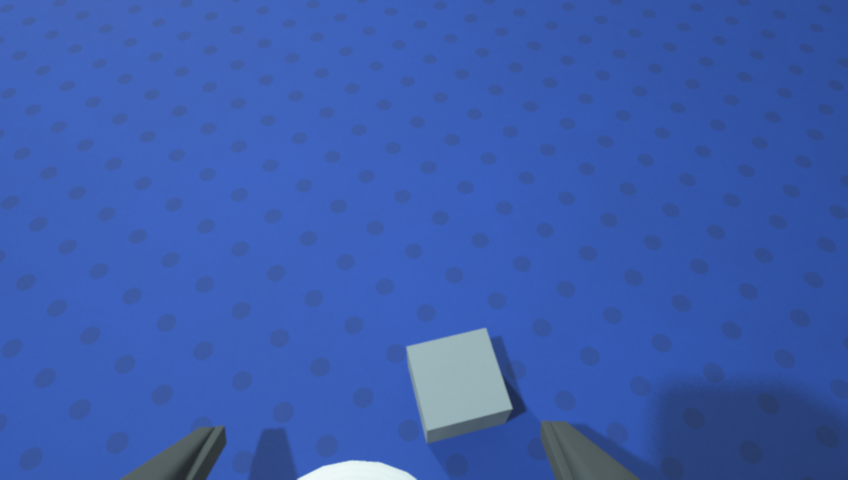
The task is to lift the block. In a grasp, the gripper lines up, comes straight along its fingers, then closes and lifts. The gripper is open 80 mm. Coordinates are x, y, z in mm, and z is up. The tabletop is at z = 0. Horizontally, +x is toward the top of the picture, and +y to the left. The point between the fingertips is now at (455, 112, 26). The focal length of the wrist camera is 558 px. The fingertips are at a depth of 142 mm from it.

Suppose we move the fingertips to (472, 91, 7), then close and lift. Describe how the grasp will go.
It's held firmly, and lifts cleanly.

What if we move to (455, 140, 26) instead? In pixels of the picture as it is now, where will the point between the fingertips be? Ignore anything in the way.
(272, 431)

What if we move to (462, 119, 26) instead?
(354, 402)

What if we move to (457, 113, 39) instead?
(374, 411)
